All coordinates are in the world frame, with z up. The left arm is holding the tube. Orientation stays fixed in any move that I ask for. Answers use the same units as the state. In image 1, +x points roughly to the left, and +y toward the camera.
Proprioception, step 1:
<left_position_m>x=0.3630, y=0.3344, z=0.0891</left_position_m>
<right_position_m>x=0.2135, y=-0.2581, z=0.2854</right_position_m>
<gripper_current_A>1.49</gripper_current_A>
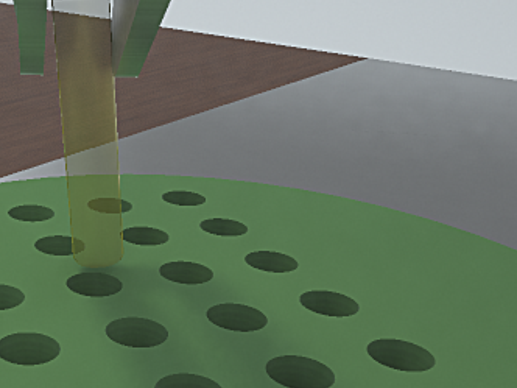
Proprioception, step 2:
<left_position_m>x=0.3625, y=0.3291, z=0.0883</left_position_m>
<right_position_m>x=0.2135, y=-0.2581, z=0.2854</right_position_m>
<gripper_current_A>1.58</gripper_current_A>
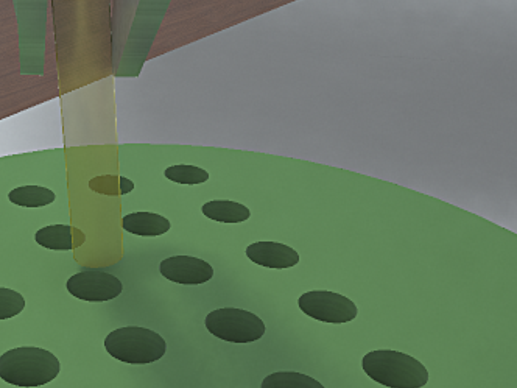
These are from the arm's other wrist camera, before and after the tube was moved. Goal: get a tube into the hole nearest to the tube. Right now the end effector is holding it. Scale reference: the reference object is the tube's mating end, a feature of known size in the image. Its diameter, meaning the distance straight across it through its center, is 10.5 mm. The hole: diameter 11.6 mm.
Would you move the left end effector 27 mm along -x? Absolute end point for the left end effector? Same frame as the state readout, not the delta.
x=0.3355, y=0.3291, z=0.0883
